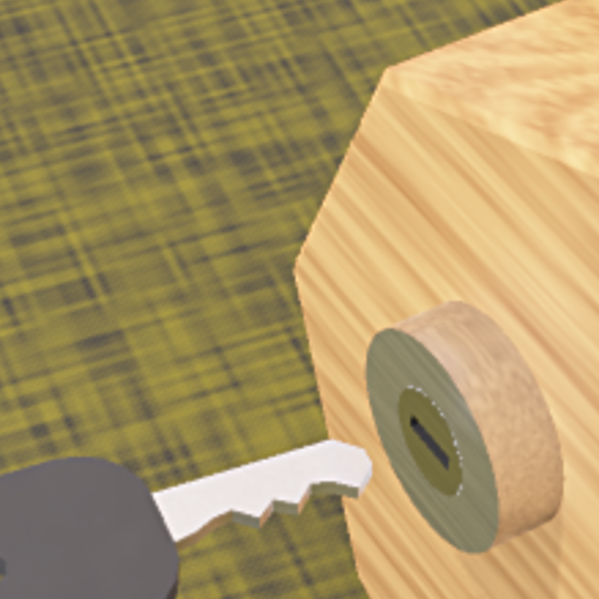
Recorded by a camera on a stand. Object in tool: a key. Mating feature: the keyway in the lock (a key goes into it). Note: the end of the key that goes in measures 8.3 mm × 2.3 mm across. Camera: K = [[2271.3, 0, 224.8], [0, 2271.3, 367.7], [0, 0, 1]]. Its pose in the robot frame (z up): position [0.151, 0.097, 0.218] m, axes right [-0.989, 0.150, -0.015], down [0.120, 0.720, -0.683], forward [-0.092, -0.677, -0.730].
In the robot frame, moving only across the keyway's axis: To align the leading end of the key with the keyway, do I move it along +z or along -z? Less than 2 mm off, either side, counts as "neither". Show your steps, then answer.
Move down in the image ≈ 0.8 mm, along [-0.29, 0.76, -0.58]
Move farther from the camera ≈ -0.5 mm, along [0.21, -0.54, -0.81]
z: 0.8 × -0.58 + -0.5 × -0.81 = -0.1 mm
=> neither
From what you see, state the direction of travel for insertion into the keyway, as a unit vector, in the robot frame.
[-0.93, -0.36, 0.00]
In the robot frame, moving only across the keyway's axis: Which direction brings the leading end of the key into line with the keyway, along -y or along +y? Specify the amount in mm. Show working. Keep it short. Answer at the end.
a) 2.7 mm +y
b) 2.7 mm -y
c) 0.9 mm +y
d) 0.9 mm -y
Move down in the image ≈ 0.8 mm, along [-0.29, 0.76, -0.58]
Move farther from the camera ≈ -0.5 mm, along [0.21, -0.54, -0.81]
y: 0.8 × 0.76 + -0.5 × -0.54 = 0.9 mm
=> c
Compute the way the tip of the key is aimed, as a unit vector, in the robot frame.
[-0.98, -0.22, -0.01]
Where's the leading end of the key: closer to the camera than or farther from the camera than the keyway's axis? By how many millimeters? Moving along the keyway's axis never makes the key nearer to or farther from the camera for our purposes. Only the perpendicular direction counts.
Farther, 0.5 mm
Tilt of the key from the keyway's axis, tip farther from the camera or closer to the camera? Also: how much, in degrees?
Closer, 4 deg
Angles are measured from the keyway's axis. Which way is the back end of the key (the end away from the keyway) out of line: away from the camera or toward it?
Away from the camera
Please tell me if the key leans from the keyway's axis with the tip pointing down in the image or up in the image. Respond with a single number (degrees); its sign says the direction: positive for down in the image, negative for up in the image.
7
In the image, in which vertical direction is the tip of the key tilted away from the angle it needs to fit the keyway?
Down
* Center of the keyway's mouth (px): x=430, y=441
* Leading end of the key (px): x=367, y=462
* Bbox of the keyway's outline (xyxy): [410, 412, 449, 471]
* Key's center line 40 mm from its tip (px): x=53, y=559
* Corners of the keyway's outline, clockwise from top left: x=411, y=412, x=449, y=457, x=448, y=471, x=410, y=426
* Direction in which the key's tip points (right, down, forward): [0.93, -0.27, 0.25]
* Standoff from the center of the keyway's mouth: 8.4 mm
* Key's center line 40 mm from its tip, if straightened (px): x=71, y=595
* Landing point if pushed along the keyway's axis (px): x=425, y=436
